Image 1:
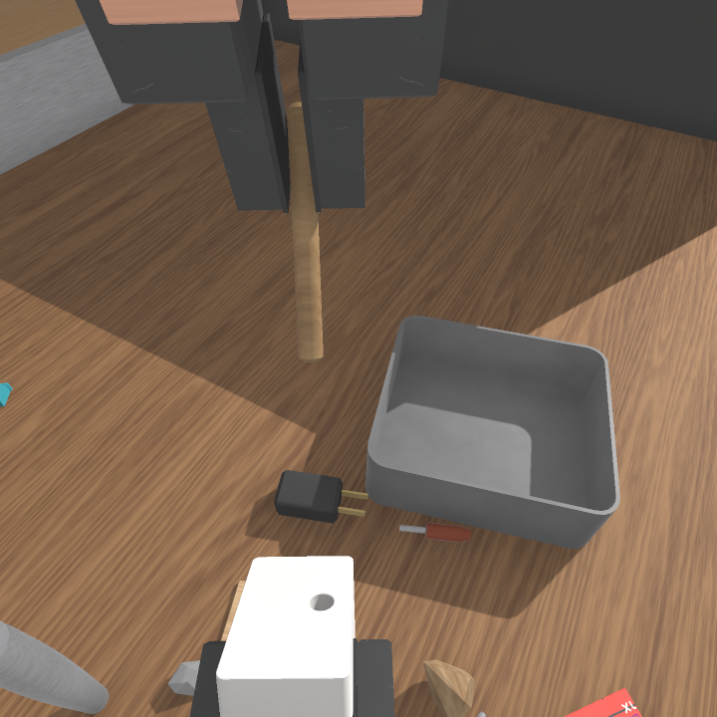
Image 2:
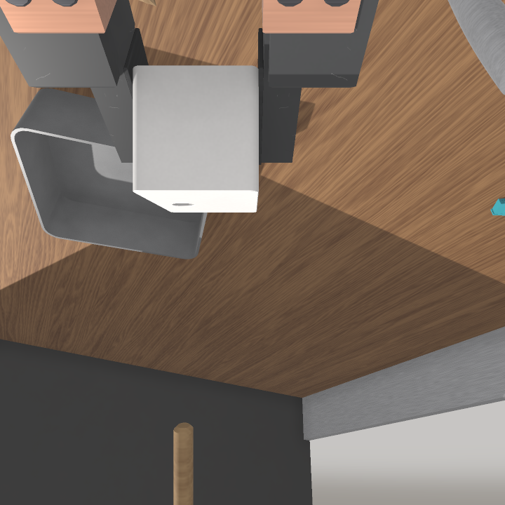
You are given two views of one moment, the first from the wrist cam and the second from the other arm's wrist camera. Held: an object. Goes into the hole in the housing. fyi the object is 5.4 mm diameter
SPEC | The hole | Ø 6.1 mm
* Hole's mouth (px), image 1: [321, 601]
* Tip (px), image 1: [311, 360]
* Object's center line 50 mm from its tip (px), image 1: [300, 116]
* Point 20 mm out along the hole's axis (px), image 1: [318, 530]
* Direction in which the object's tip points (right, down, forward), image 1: [0.02, 0.97, 0.24]
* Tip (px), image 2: [183, 425]
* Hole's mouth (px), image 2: [183, 204]
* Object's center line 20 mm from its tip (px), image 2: [183, 496]
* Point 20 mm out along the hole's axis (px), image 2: [183, 275]
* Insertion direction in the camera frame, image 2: [0.00, -1.00, 0.01]
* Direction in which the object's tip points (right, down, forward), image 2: [0.00, -1.00, 0.00]
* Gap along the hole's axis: 62 mm
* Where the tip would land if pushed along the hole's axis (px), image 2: [183, 204]
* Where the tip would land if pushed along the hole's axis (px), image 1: [321, 601]
